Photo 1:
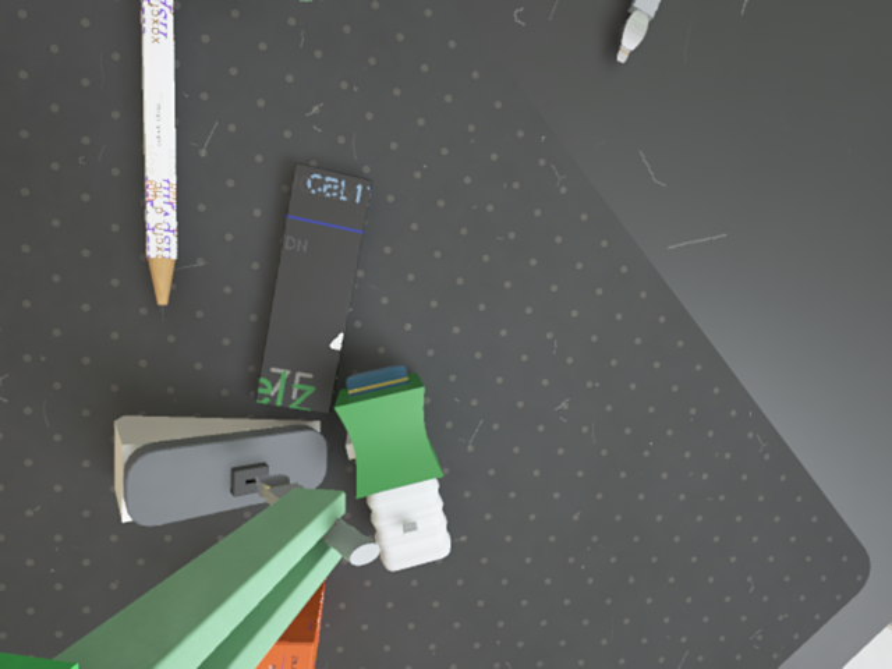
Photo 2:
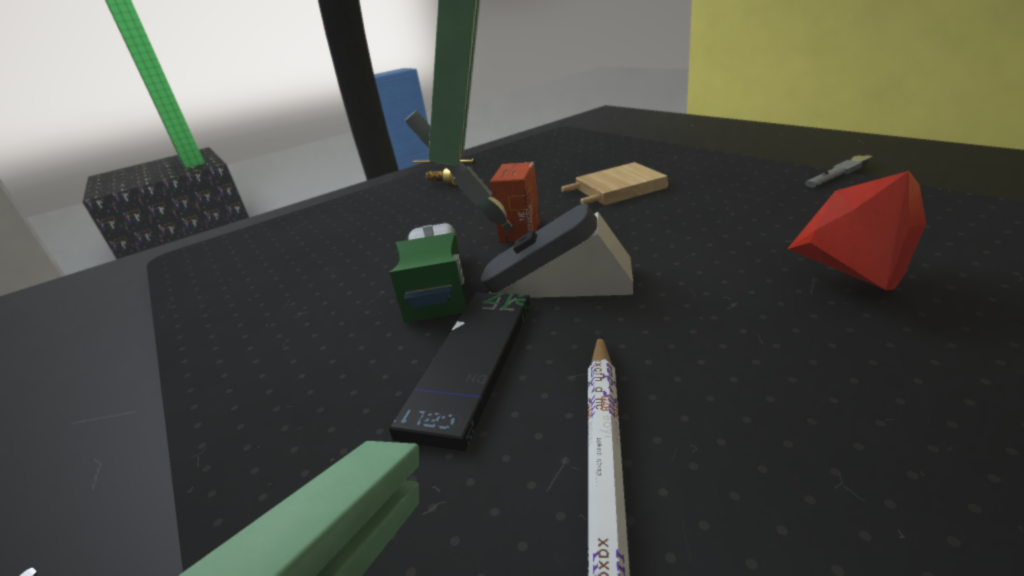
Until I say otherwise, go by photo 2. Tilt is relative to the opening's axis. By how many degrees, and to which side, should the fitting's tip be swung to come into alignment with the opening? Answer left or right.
2 degrees, left
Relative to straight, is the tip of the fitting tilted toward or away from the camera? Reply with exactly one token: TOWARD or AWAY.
AWAY
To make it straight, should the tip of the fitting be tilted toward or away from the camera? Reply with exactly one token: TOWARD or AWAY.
TOWARD
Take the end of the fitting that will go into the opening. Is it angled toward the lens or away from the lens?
Away from the lens
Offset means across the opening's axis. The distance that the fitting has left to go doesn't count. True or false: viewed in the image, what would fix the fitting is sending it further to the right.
True
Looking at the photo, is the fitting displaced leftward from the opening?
Yes
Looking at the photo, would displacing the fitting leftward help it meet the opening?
No
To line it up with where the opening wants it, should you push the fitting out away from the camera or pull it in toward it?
Push out
